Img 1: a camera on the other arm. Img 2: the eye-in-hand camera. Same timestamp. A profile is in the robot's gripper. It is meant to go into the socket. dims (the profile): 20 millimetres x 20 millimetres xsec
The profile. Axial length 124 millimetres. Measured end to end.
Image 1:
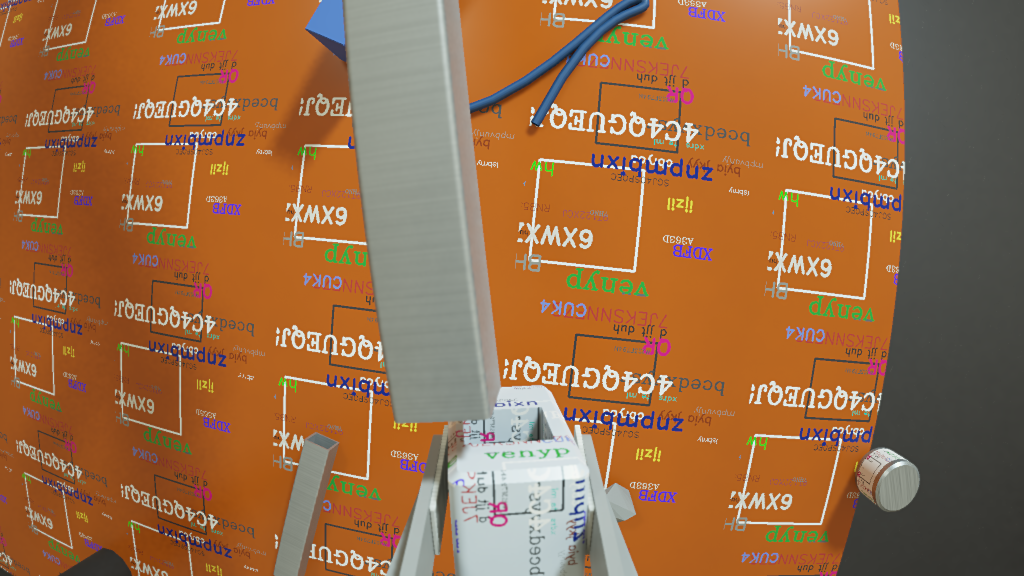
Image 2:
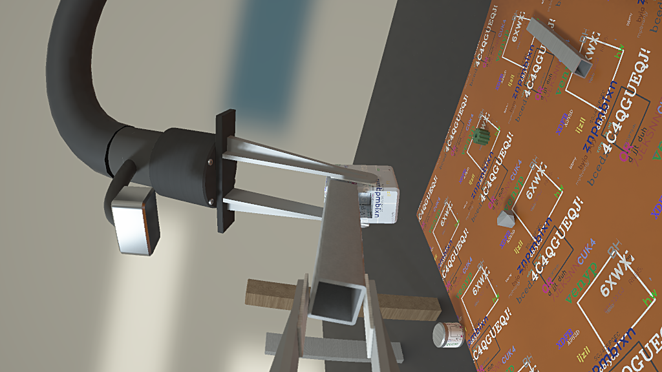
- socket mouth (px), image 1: [505, 424]
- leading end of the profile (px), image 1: [450, 403]
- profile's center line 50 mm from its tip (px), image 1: [419, 164]
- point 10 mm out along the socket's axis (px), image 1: [505, 386]
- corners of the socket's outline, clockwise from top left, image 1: [462, 411], [541, 407], [555, 439], [464, 444]
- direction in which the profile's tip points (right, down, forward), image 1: [0.11, 0.98, 0.18]
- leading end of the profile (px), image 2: [340, 195]
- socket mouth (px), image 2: [359, 205]
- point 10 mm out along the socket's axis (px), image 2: [359, 211]
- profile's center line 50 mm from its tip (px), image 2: [339, 225]
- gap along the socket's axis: 11 mm
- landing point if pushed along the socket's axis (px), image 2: [341, 188]
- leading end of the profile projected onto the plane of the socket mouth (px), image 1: [452, 451]
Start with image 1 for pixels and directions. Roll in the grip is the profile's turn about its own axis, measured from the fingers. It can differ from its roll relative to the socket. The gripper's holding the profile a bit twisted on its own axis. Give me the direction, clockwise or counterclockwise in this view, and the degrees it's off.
Clockwise, 12°
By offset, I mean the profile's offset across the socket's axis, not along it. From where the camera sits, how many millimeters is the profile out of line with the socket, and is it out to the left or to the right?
12 mm, to the left
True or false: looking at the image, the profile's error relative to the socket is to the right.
False
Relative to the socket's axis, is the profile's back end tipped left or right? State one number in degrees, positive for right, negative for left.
-5
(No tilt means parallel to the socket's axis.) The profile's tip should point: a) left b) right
a
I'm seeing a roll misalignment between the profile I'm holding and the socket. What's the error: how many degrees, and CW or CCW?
11° CW
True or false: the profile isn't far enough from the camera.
True
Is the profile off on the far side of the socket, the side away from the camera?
No
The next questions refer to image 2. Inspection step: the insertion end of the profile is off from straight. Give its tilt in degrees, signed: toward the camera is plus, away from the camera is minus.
-5°
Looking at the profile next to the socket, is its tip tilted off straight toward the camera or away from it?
Its tip is tilted off away from the camera.
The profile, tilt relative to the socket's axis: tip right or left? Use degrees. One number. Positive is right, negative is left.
0
